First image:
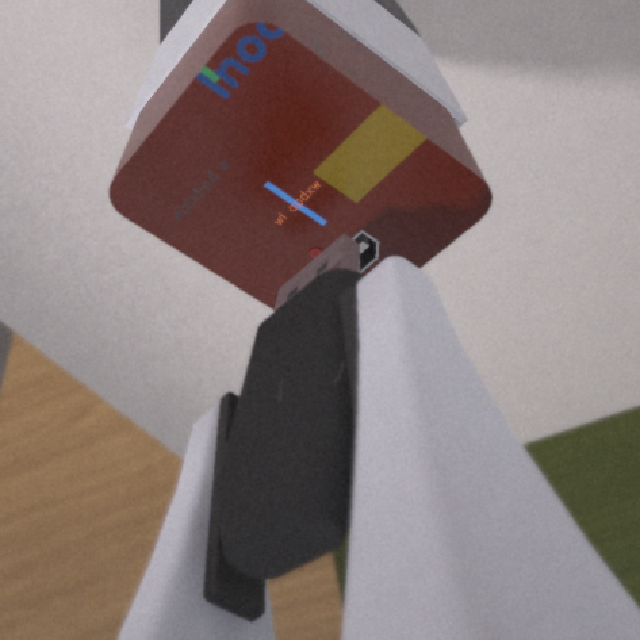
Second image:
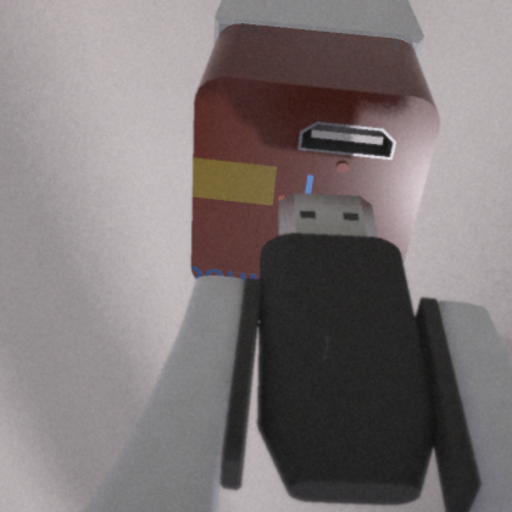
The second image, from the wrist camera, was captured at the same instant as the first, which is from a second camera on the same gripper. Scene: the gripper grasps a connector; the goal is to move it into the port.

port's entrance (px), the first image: (341, 268)
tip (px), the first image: (323, 270)
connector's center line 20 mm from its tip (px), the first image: (305, 385)
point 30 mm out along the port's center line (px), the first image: (366, 451)
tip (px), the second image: (325, 203)
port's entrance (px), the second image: (347, 140)
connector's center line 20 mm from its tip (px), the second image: (337, 327)
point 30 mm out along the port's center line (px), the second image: (361, 288)
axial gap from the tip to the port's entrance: 8 mm
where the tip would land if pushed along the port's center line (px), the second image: (324, 172)
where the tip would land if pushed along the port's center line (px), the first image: (319, 235)
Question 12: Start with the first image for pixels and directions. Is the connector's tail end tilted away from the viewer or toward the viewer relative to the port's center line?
toward
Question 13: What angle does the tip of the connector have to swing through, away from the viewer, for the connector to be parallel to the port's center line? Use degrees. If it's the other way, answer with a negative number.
-3
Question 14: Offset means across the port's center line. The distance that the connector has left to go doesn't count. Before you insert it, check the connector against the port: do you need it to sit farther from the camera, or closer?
Farther
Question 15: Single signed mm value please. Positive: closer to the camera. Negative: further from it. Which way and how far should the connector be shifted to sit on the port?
-7
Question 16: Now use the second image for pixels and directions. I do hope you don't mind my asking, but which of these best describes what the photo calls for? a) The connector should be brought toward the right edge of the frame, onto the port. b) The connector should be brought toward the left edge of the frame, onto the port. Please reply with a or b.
a
